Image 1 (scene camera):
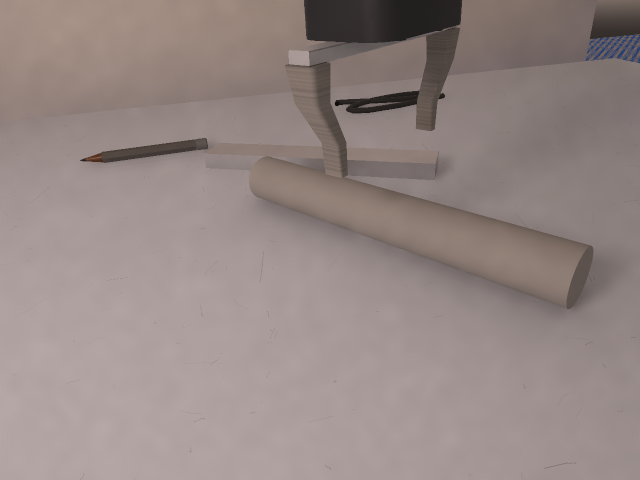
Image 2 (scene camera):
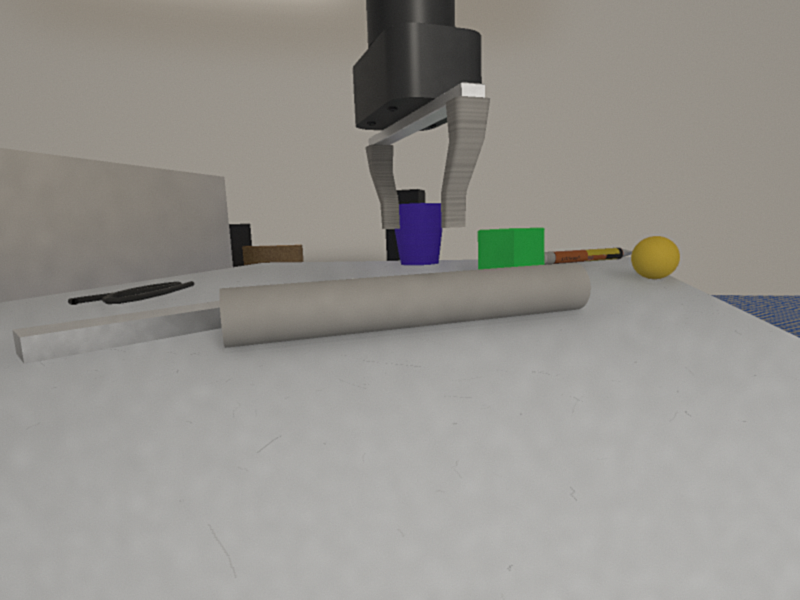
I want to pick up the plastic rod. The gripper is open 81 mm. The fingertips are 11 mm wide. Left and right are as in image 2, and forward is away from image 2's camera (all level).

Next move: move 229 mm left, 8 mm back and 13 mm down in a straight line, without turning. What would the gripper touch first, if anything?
Nothing
